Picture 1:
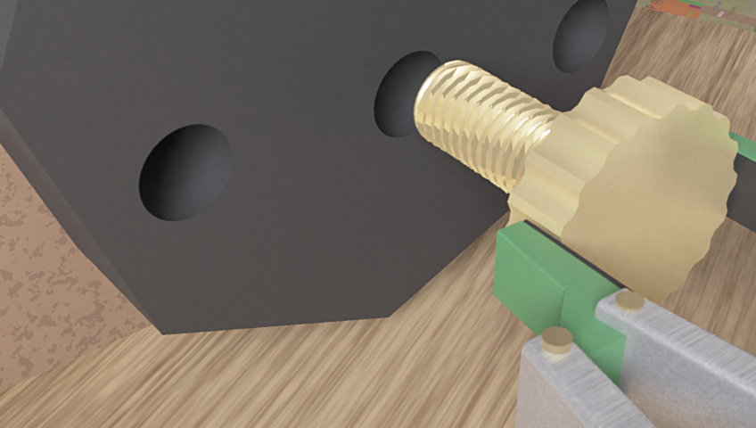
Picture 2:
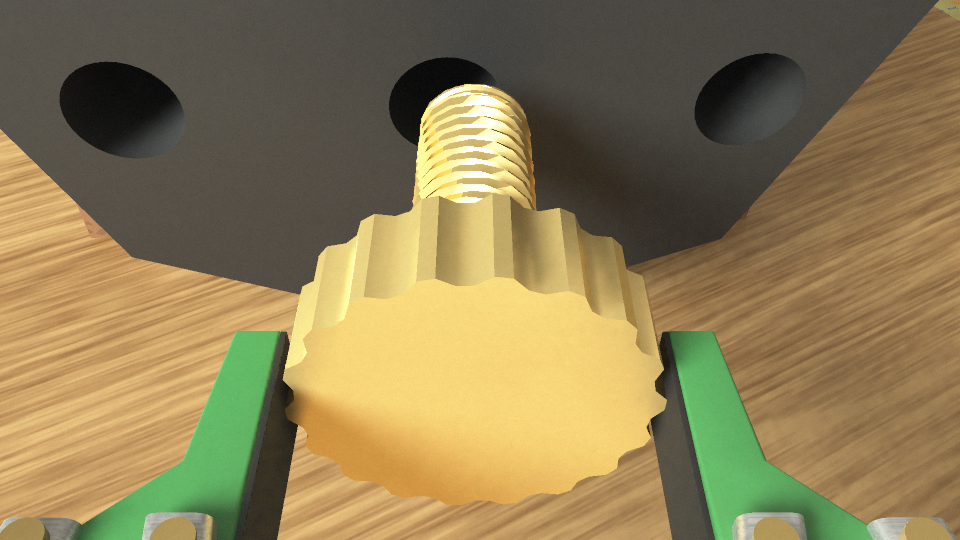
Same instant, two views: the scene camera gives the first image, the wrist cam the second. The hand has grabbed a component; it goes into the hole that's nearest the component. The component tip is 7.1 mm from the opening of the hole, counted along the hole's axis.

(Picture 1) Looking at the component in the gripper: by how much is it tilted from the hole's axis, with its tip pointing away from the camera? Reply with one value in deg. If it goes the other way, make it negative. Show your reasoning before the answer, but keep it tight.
Tip at [446, 100]
50 mm back along its center line: [607, 198]
If it were straight, that would be at [620, 200]
The difference has a component of 10.9 px closer to the camera
At about 2.52 px/mm, that's 10.9 / 2.52 = 4.3 mm
Its back end leans asin(4.3 / 50) = 5° that way, so its tip points farther from the camera
Answer: 5
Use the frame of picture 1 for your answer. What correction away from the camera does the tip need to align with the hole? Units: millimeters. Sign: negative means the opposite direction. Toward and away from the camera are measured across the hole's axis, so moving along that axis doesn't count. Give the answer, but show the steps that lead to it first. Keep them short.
Picture 1: tip at [446, 100], hole at [409, 94]
Picture 2: tip at [474, 128], hole at [446, 106]
Let g be the gap along the axis, d the offset away from picture 1's camera, and s the offset downward in picture 1
s ≈ -3.1 mm
In picture 1 it looks 7.7 mm out along the axis: 0.76 g + 0.65 d + 0.01 s = 7.7
In picture 2 it looks 4.7 mm across the axis (right is positive): 0.74 d - 0.67 s = 4.7
Solving: g = 7.1 mm, d = 3.5 mm
Answer: -3.5
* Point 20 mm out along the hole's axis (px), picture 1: [471, 130]
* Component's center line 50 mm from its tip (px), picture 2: [474, 344]
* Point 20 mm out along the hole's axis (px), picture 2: [452, 177]
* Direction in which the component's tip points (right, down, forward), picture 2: [0.00, -0.70, 0.71]
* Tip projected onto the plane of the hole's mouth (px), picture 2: [471, 104]
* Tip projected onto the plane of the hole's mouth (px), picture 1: [425, 88]
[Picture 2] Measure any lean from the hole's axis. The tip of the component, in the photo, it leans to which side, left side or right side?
right
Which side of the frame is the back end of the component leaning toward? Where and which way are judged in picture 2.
Left
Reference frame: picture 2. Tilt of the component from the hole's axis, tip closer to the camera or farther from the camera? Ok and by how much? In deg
Farther, 3°
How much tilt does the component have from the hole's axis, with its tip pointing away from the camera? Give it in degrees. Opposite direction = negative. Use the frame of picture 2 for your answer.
3
